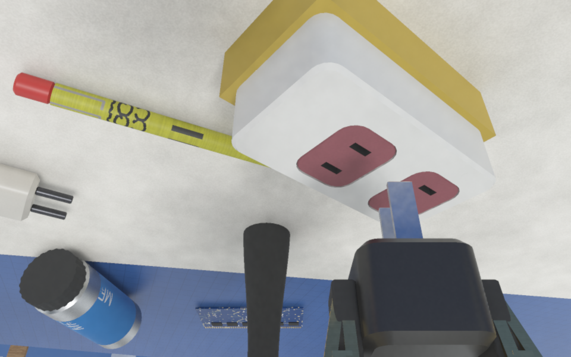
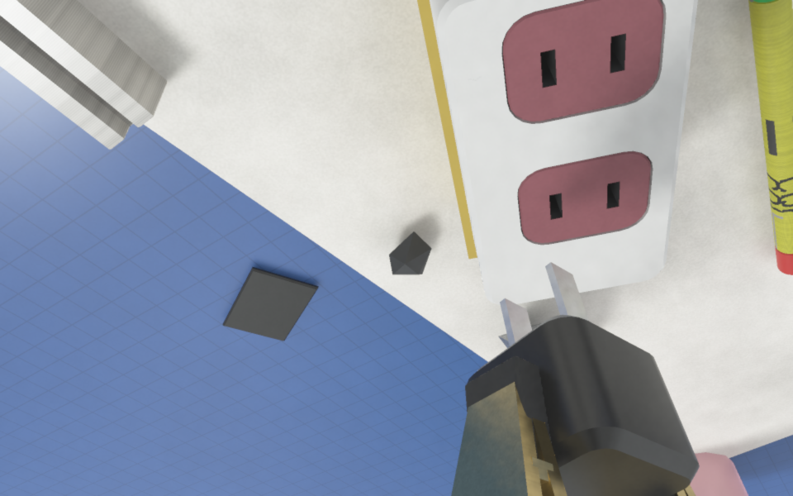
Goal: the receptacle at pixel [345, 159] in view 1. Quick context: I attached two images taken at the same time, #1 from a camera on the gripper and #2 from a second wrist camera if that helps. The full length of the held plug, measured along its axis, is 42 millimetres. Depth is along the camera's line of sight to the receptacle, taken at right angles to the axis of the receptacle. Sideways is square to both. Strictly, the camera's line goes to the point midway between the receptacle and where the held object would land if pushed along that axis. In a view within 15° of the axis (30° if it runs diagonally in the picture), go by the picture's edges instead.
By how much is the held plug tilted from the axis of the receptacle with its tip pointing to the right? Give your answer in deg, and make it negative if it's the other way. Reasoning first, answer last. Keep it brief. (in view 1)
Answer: Tip at (394, 195)
30 mm back along its center line: (412, 304)
If it were straight, that would be at (412, 304)
The difference has a component of 0.0 px to the right
At about 4.45 px/mm, that's 0.0 / 4.45 = 0.0 mm
Its rear end leans asin(0.0 / 30) = 0° that way
So: 0
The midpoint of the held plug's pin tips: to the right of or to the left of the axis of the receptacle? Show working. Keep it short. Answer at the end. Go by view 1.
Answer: Tip at (394, 195), receptacle at (345, 159)
Gap along the axis ≈ 21.9 mm
Pushed straight in, it lands at (383, 134)
Its miss has a component of 41.1 px to the right
Scale that way ≈ 3.27 px/mm
Offset = 41.1 / 3.27 = 12.6 mm
So: right
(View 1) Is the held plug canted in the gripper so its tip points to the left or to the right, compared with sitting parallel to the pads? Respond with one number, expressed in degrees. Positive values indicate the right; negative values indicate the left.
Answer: 0
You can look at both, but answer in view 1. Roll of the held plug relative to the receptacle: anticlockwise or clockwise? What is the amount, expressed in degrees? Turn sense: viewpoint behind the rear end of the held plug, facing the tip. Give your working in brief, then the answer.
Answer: Across its tip, its midline runs from (382, 195) to (405, 195)
Matched to the receptacle, that would run from (386, 191) to (401, 199)
So it's rolled about 40° anticlockwise
So: anticlockwise, 40 degrees
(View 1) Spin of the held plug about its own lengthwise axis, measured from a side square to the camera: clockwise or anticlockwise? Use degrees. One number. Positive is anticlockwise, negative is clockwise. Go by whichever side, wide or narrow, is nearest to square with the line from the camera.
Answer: -16
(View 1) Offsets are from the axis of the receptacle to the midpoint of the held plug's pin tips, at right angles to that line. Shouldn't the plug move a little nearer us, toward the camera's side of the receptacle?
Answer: No
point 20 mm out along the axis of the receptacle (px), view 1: (350, 212)
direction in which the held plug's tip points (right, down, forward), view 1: [0.00, -0.80, 0.59]
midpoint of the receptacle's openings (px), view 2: (584, 201)
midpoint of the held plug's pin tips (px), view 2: (535, 287)
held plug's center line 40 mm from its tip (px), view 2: (590, 481)
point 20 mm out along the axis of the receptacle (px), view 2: (611, 265)
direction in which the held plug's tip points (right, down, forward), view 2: [-0.06, -0.69, 0.72]
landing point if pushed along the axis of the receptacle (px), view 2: (514, 214)
